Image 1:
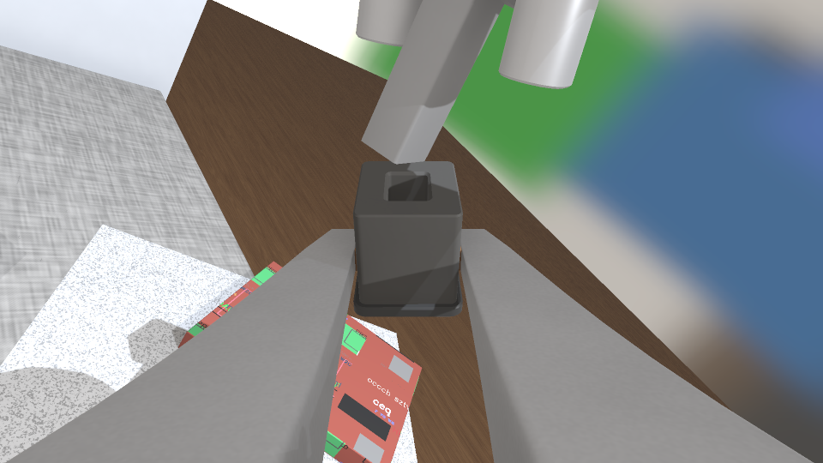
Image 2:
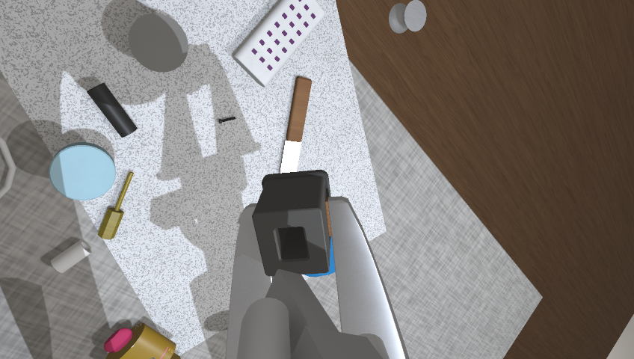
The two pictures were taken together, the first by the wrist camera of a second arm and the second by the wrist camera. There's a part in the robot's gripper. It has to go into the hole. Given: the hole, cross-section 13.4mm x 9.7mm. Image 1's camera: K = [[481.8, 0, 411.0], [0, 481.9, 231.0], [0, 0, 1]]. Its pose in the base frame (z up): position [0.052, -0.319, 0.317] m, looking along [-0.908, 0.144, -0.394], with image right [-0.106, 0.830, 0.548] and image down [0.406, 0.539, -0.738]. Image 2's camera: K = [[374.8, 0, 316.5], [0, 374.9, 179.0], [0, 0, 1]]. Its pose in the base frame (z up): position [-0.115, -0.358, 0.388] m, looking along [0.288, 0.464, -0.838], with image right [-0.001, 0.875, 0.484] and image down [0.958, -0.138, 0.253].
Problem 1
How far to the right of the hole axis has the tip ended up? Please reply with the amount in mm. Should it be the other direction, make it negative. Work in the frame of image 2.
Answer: 0.0
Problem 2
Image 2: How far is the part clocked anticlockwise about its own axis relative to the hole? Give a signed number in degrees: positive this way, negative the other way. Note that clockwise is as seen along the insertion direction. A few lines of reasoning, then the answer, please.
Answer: Across its tip, its midline runs from (274, 306) to (290, 271)
Matched to the hole, that would run from (285, 305) to (279, 272)
So it's rolled about 34° clockwise
Final answer: -34
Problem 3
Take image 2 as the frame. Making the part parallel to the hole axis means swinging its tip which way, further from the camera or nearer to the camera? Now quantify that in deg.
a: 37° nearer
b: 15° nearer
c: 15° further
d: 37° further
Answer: b
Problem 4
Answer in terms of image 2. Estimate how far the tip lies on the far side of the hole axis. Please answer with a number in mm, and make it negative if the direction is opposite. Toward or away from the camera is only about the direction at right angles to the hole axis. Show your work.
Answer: Image 2: tip at (282, 289), hole at (291, 244)
Image 1: tip at (394, 150), hole at (407, 185)
Let g be the gap along the axis, d the offset away from image 2's camera, and s the offset to the right in image 2
s ≈ 0.0 mm
In image 2 it looks 14.7 mm out along the axis: 0.6 g + 0.8 d = 14.7
In image 1 it looks 7.1 mm out along the axis: 0.88 g - 0.45 d - 0.14 s = 7.1
Solving: g = 12.6 mm, d = 8.9 mm
Final answer: 8.9
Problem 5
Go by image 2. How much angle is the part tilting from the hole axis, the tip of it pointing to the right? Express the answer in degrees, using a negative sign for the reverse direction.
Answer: -22
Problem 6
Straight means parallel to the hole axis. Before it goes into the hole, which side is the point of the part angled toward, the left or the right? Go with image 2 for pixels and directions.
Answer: It's angled toward the left.
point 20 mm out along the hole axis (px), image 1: (407, 102)
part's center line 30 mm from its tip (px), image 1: (462, 6)
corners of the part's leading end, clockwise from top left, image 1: (359, 139), (393, 139), (425, 161), (395, 164)
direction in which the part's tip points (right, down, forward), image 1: [-0.43, 0.81, 0.40]
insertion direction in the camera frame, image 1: [0.00, 0.83, 0.55]
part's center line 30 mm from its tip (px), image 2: (315, 350)
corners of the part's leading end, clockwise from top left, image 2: (277, 268), (302, 274), (287, 309), (262, 304)
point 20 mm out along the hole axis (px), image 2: (283, 284)
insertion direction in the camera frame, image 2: [0.06, -0.44, 0.90]
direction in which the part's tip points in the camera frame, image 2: [-0.36, -0.26, 0.90]
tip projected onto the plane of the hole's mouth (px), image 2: (287, 264)
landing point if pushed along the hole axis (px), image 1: (395, 203)
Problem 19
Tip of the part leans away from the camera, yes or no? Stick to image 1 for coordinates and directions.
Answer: No
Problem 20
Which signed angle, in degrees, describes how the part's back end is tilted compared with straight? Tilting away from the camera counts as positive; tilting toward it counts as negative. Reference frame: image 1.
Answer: +6°
